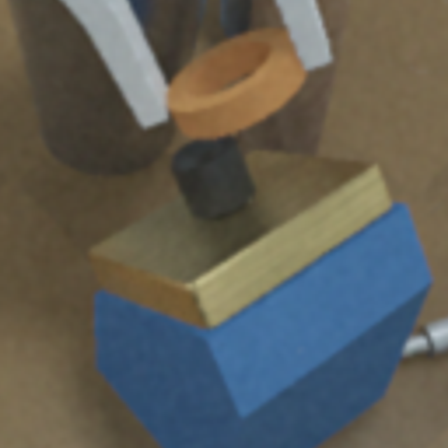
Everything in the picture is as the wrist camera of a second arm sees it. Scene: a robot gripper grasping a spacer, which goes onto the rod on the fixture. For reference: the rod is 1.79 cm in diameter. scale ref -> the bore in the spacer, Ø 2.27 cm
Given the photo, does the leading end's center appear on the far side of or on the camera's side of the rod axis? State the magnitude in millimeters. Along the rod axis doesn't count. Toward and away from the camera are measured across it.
Unclear from this view: probably between 9 mm to the camera's side and 4 mm to the far side. I'd look again from closer, or from another side.
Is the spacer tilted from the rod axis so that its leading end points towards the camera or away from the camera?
away
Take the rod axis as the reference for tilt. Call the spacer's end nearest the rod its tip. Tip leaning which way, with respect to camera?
Away from the camera.
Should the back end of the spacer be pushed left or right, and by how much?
Right, 7°
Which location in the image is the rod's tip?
(200, 145)
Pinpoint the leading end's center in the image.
(243, 96)
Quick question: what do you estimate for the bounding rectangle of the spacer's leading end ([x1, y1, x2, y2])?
[180, 55, 307, 139]
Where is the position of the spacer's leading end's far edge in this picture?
(230, 72)
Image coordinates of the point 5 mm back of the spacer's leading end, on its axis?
(233, 79)
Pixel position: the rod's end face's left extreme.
(173, 156)
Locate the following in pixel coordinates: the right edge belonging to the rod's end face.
(226, 134)
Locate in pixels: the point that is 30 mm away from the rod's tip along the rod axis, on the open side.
(152, 33)
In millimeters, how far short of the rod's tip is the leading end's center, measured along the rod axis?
8 mm
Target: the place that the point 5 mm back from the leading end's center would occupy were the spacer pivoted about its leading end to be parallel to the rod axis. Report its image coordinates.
(235, 77)
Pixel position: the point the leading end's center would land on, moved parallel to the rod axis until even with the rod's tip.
(255, 126)
